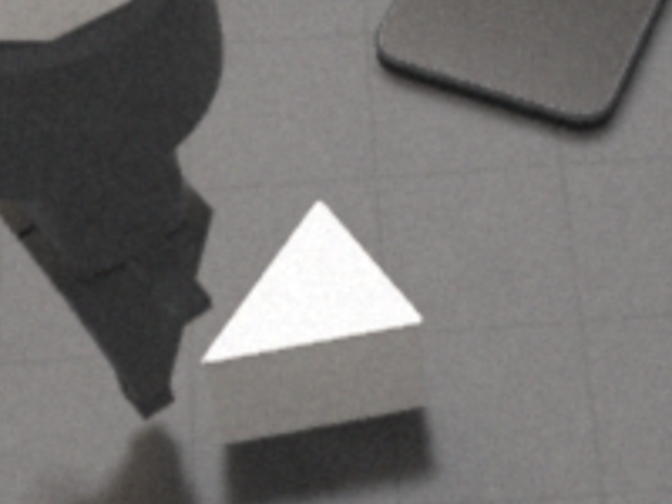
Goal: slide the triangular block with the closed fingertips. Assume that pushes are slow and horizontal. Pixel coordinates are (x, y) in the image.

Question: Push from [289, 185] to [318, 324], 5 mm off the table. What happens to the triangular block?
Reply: It slides, and turns clockwise by about 20° (seen from above).
